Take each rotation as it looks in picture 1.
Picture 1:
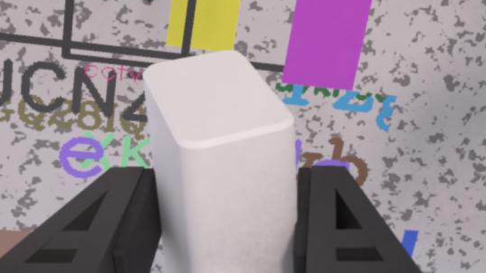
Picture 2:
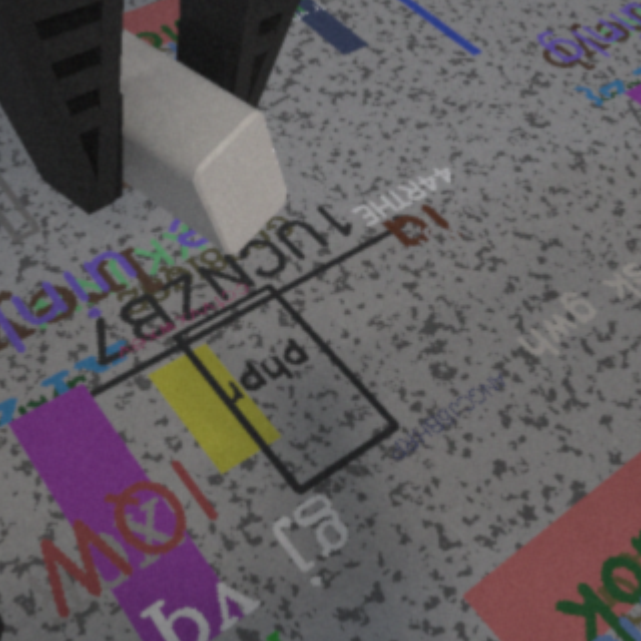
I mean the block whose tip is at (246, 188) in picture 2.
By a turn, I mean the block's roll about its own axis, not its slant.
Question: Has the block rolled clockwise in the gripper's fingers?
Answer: no
